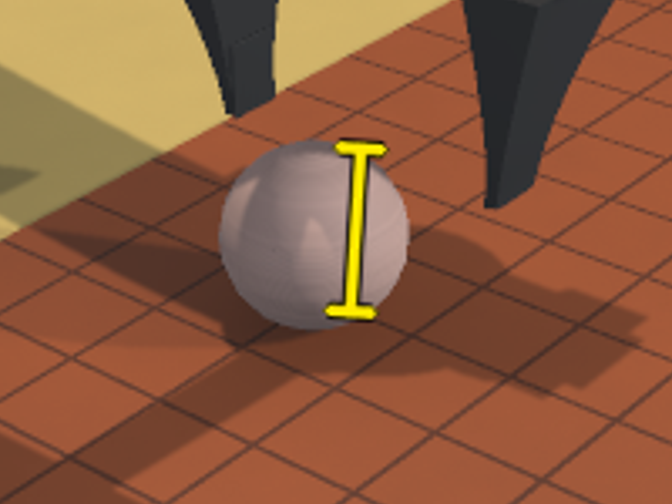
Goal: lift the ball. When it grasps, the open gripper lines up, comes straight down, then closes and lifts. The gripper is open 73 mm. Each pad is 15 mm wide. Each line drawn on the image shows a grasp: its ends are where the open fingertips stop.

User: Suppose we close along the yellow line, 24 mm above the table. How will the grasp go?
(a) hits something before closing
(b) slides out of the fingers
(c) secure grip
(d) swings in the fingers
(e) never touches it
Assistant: c
